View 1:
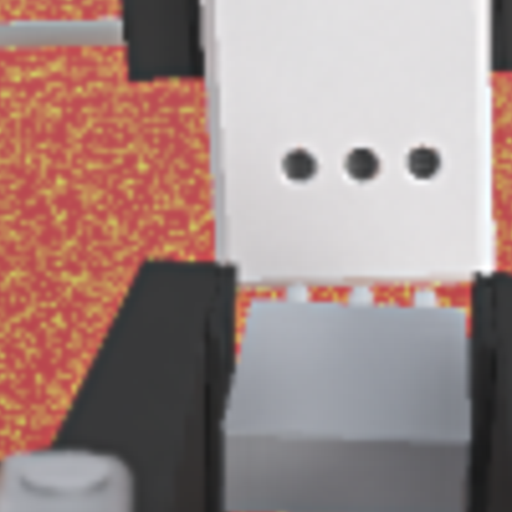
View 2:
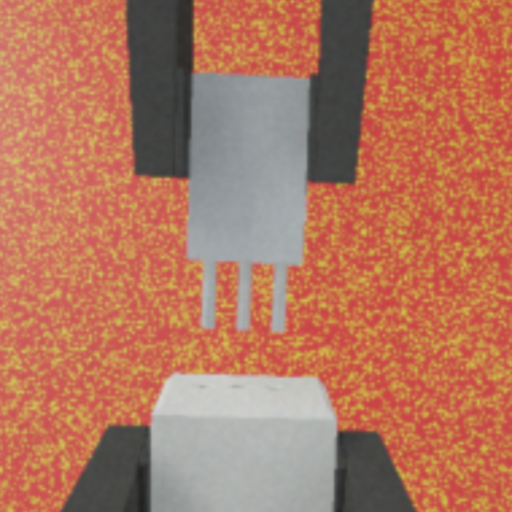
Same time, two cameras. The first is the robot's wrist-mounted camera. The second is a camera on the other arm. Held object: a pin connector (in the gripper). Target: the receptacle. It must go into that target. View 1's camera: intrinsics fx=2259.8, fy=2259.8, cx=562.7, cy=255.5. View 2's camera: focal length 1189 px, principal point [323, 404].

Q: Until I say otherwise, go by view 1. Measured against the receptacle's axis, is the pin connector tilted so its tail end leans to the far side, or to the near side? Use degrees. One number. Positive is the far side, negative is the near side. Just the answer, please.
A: 0

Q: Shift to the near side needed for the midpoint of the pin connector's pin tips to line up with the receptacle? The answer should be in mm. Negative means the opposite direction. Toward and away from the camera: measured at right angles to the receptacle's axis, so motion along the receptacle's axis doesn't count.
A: 9.0

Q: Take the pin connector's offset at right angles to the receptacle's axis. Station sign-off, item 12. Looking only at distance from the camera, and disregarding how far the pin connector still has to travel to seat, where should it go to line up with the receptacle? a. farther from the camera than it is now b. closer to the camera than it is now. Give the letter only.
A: b

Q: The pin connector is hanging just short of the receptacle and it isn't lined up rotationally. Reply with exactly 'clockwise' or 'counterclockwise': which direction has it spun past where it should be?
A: clockwise

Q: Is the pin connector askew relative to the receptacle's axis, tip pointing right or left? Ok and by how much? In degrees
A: Right, 1°

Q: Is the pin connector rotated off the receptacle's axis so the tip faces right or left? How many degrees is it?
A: Right, 1°
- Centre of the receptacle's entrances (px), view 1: [360, 165]
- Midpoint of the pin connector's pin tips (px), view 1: [361, 297]
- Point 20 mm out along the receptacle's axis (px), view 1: [356, 241]
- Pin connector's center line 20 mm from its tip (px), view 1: [353, 390]
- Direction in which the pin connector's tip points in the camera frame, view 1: [-0.05, -0.32, 0.95]
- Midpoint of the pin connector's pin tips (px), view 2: [243, 329]
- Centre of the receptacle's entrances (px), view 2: [240, 386]
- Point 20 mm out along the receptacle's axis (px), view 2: [244, 240]
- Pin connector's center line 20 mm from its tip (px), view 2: [248, 189]
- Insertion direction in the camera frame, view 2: [-0.04, 0.98, 0.18]
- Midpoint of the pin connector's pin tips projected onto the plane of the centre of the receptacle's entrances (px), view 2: [241, 376]
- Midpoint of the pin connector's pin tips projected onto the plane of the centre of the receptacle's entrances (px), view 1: [362, 269]
